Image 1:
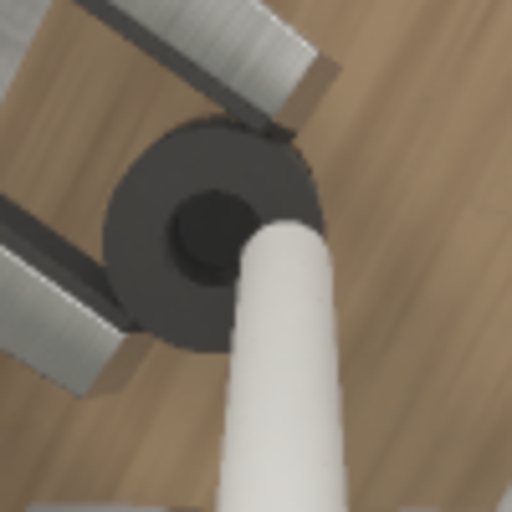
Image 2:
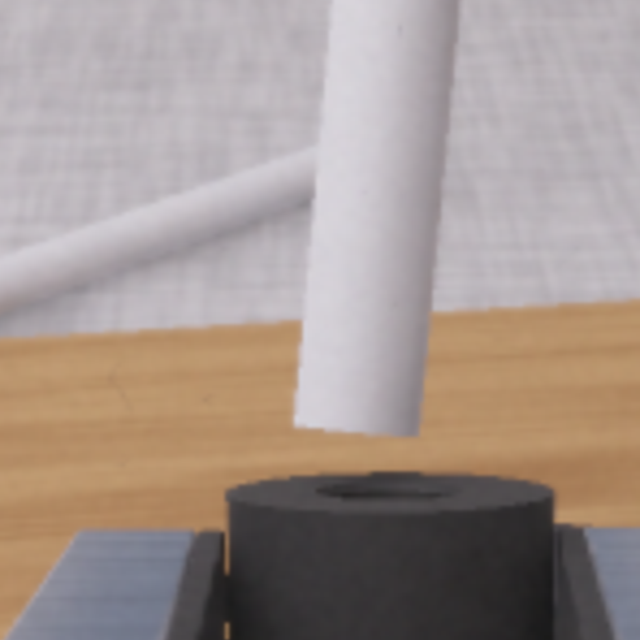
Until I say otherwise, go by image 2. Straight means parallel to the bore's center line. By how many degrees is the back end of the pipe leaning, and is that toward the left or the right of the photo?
6°, toward the right.

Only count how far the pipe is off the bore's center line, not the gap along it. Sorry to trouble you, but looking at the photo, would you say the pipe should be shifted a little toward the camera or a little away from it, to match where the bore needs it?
toward

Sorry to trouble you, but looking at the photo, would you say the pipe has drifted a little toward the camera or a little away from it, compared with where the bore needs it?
away

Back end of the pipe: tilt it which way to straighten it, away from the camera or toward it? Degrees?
Toward the camera, 4°

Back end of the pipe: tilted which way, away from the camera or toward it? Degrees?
Away from the camera, 4°

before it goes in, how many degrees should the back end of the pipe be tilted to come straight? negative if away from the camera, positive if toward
+4°

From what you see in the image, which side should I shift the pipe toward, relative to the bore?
The right

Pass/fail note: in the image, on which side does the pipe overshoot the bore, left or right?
Left
